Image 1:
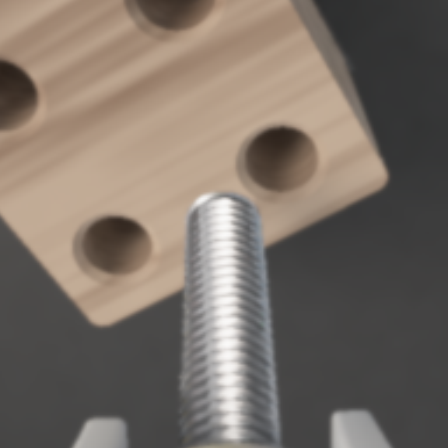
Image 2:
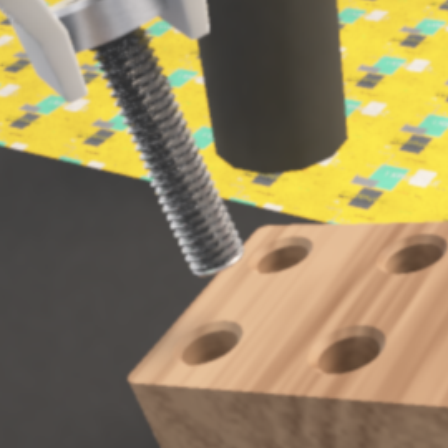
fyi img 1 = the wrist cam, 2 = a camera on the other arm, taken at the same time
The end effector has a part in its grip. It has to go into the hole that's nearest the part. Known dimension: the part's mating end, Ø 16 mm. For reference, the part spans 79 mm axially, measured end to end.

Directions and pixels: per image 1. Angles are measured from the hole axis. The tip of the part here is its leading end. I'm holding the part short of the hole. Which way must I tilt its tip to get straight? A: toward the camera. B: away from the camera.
B
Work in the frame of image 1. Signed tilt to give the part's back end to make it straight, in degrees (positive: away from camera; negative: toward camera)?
-7.5°
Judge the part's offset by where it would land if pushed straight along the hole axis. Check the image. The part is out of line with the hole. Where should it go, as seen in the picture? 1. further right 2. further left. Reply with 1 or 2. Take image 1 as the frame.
1
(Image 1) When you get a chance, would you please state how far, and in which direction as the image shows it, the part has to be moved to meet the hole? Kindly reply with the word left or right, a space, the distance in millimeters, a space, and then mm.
right 13.4 mm
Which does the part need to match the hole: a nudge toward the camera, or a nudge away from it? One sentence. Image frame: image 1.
It needs a nudge toward the camera.
